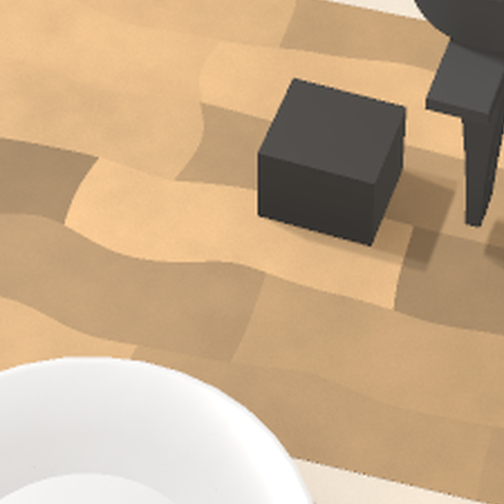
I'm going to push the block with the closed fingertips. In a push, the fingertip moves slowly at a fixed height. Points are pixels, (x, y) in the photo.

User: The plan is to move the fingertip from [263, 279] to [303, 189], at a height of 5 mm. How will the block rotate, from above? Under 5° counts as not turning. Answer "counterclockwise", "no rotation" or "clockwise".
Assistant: clockwise

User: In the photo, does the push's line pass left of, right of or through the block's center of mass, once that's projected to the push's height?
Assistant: Left of it

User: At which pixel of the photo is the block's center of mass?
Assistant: [332, 161]

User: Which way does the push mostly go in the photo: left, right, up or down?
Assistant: up
